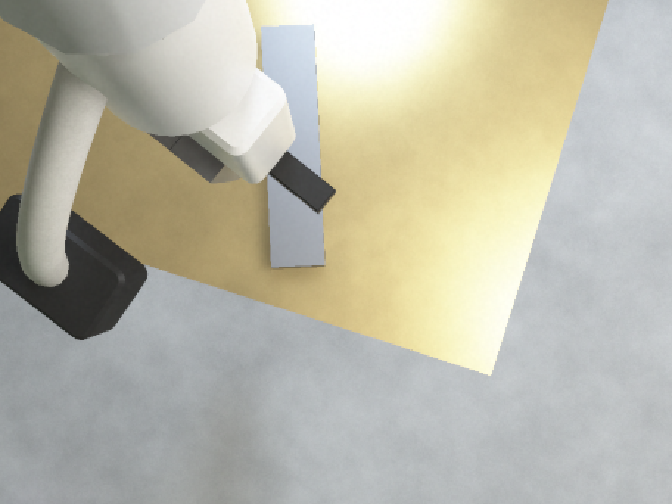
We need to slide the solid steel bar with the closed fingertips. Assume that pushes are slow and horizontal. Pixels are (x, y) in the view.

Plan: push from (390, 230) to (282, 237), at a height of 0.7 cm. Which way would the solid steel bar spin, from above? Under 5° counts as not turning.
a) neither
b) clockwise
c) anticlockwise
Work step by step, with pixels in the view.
In the view, it goes mostly left.
The center of mass is at (293, 147).
The push's line passes below the center of mass.
Pushing left, below the center of mass, turns it clockwise.
Answer: b
